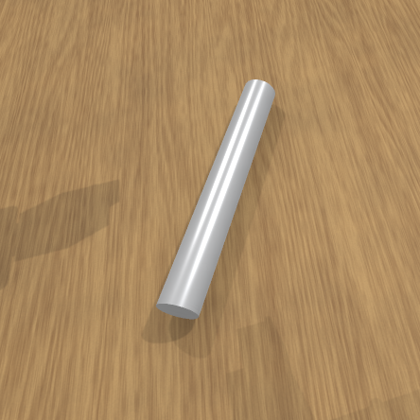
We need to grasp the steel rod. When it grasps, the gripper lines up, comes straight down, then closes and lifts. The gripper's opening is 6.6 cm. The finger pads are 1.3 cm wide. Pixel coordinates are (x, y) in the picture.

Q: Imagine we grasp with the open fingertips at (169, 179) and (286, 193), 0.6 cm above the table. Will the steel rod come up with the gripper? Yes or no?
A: Yes
